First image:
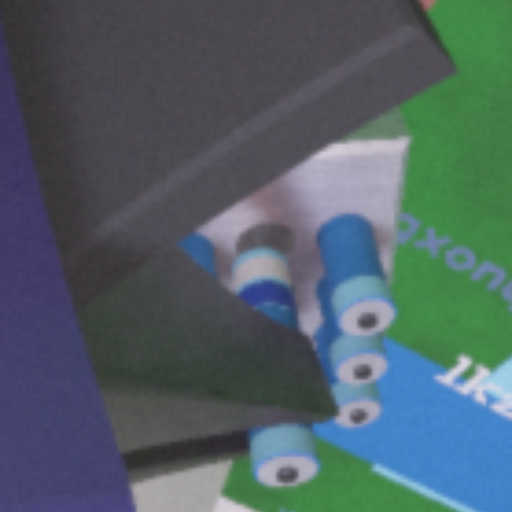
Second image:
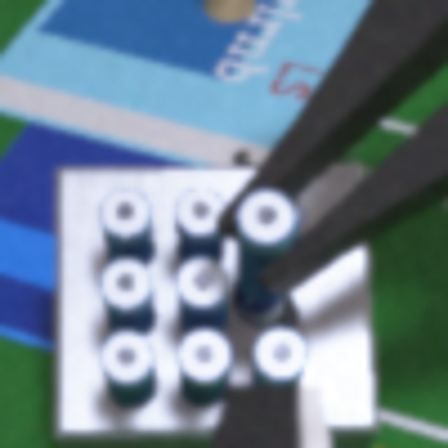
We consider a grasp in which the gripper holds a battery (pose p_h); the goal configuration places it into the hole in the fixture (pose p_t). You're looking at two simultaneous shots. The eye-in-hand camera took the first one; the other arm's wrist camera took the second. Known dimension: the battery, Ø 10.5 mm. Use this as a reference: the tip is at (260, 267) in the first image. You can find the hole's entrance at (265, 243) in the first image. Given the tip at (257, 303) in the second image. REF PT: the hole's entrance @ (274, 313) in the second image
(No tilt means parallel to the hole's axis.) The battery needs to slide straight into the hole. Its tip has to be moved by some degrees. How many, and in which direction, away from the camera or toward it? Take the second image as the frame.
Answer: 2 degrees, away from the camera.

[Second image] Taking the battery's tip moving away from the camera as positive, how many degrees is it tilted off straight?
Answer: -2°

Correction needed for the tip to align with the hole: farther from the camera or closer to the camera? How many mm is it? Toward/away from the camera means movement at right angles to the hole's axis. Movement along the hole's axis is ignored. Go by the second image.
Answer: Closer, 0.9 mm
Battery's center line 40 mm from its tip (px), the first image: (283, 449)
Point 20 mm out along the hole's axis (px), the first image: (280, 325)
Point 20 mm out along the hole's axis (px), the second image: (278, 281)
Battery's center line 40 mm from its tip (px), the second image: (265, 225)
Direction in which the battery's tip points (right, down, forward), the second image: [-0.04, 0.29, 0.96]
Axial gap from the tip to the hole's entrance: 2.6 mm
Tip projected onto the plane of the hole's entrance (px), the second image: (257, 307)
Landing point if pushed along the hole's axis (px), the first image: (258, 257)
